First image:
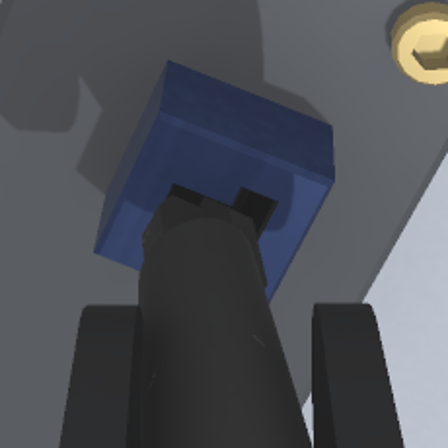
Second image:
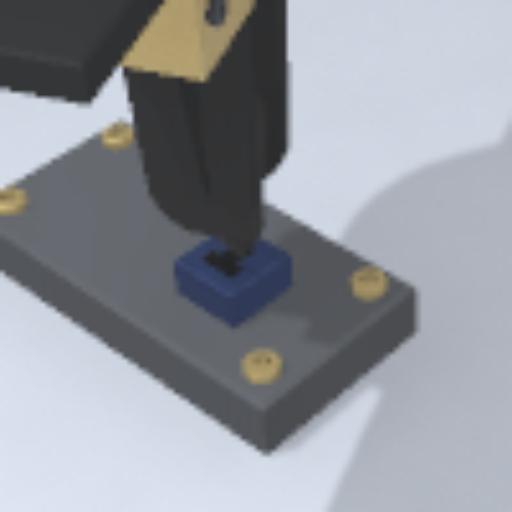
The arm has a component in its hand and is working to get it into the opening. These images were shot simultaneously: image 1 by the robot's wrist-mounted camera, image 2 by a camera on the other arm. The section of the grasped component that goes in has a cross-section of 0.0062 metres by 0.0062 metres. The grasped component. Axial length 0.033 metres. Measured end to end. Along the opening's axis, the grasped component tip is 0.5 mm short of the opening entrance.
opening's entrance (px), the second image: (232, 256)
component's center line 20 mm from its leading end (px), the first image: (218, 422)
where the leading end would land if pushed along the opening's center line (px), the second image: (243, 251)
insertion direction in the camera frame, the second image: [0.00, 0.82, 0.57]
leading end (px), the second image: (243, 249)
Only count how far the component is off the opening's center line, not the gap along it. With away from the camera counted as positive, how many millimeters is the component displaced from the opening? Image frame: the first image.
-1 mm
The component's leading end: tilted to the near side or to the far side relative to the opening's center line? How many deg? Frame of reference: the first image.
far side, 5.2°
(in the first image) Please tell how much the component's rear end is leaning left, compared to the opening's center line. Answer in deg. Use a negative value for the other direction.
-9.2
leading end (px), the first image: (186, 210)
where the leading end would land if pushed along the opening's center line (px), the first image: (187, 205)
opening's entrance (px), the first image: (211, 221)
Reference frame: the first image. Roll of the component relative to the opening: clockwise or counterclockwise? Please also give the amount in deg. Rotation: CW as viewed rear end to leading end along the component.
clockwise, 6.8°
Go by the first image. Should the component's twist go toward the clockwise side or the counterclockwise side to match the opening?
counterclockwise
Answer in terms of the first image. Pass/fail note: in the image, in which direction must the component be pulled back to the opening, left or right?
Right
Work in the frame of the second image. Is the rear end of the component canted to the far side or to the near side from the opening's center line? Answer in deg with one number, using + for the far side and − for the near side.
-10.5
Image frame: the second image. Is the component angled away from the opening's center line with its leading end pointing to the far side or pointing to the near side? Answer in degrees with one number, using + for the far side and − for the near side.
10.5
